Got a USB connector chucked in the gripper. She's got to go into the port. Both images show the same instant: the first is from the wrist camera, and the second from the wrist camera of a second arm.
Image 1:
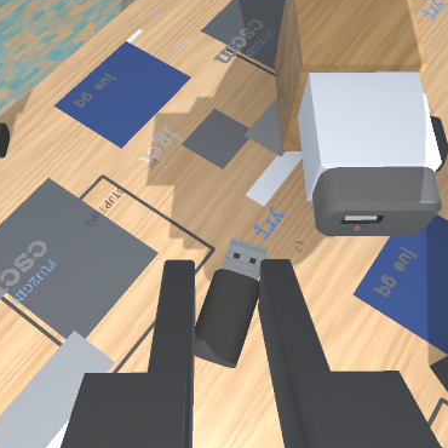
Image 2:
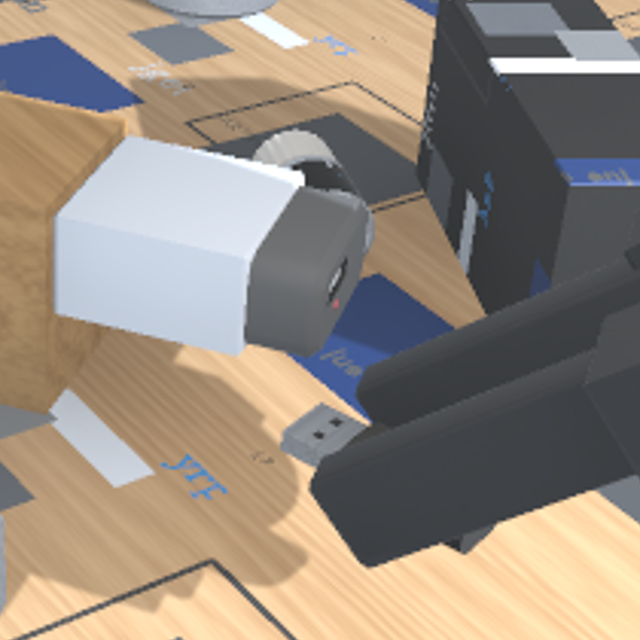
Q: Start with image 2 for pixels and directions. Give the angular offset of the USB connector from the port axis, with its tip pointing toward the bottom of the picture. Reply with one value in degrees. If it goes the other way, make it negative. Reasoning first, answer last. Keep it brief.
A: Tip at (300, 425)
10 mm back along its center line: (346, 449)
If it were straight, that would be at (354, 438)
The difference has a component of 11.4 px toward the bottom of the picture
At about 5.67 px/mm, that's 11.4 / 5.67 = 2.0 mm
Its back end leans asin(2.0 / 10) = 12° that way, so its tip points toward the top of the picture
=> -12
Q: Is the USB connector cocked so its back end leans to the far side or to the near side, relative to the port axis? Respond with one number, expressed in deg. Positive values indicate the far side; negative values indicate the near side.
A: -16
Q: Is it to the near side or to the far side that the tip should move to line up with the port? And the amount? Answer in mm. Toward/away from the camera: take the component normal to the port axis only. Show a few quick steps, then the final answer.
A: Image 2: tip at (300, 425), port at (337, 280)
Image 1: tip at (249, 245), port at (362, 219)
Let g be the gap along the axis, d the offset away from image 2's camera, and s the offset downward in image 2
s ≈ 27.6 mm
In image 2 it looks -0.8 mm out along the axis: 0.98 g + 0.19 d - 0.01 s = -0.8
In image 1 it looks -35.5 mm across the axis (right is positive): 0.58 d - 0.82 s = -35.5
Solving: g = 3.8 mm, d = -22.2 mm
=> 22.2 mm to the far side
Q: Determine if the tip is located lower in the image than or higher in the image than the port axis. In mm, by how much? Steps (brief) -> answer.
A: Tip at (300, 425), port at (337, 280)
Gap along the axis ≈ 3.6 mm
Pushed straight in, it lands at (281, 420)
Its miss has a component of 149.5 px toward the bottom of the picture
Scale that way ≈ 5.42 px/mm
Offset = 149.5 / 5.42 = 27.6 mm
=> 27.6 mm lower
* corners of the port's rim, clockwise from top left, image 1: (343, 216), (385, 215), (379, 223), (339, 223)
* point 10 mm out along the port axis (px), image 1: (366, 249)
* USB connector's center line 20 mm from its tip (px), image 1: (230, 301)
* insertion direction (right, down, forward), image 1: [-0.01, -0.91, 0.42]
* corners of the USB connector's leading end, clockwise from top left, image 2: (281, 430), (321, 401), (318, 421), (279, 450)
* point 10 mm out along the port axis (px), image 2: (388, 291)
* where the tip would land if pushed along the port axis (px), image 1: (248, 235)
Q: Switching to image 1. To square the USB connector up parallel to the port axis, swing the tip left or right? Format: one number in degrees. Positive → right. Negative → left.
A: -19
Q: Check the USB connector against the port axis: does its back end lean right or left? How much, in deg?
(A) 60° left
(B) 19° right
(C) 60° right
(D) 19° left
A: D
